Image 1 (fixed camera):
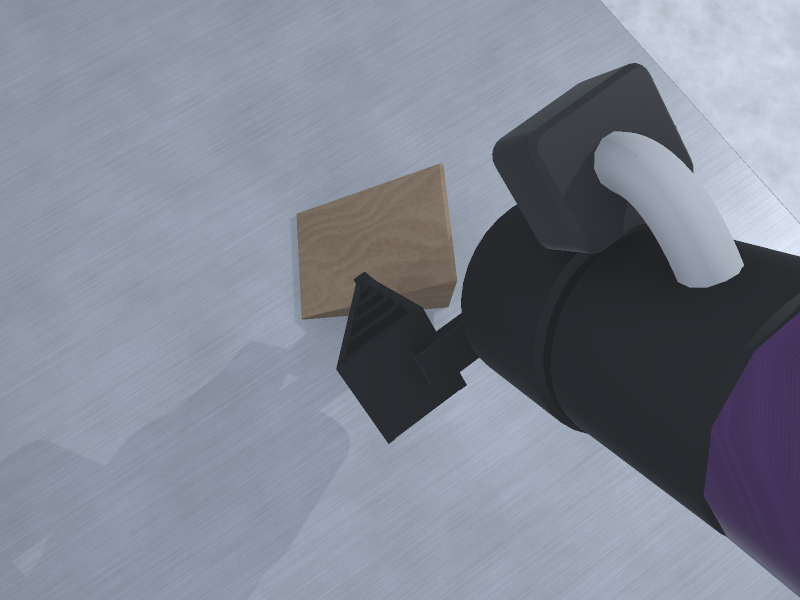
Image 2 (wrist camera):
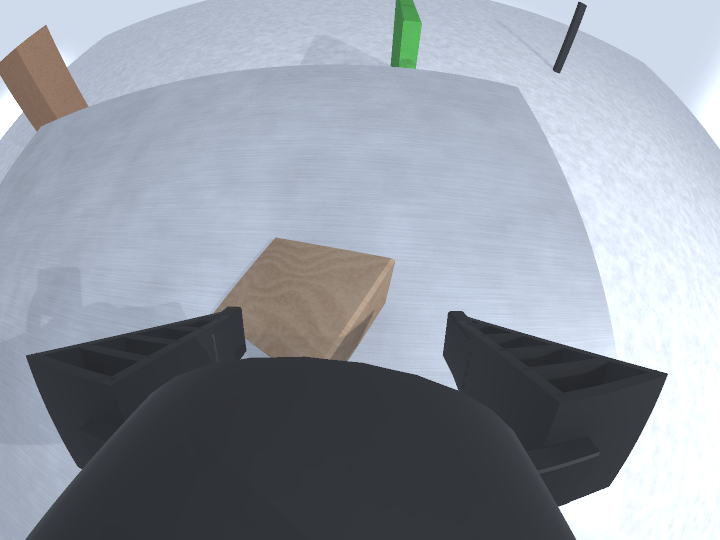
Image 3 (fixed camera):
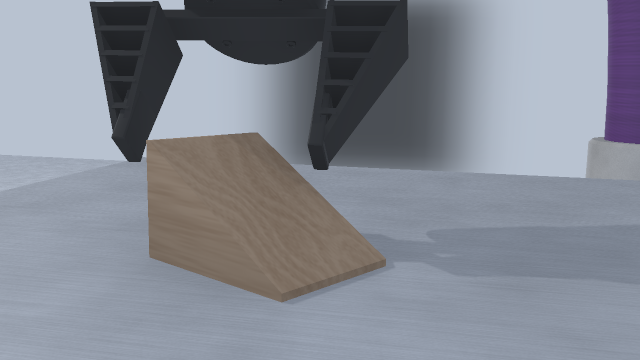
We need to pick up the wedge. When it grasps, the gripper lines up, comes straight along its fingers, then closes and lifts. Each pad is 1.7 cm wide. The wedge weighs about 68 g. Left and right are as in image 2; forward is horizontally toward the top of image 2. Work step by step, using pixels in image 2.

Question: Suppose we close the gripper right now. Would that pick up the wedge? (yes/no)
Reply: Open fingertips: (244, 329) and (445, 334)
Their height above the table: 4.0 cm
Way in: clear.
The fingers overlap it by 1.7 cm from their tips.
They meet a corner or a slope.
That's too steep for friction to hold.
Answer: no
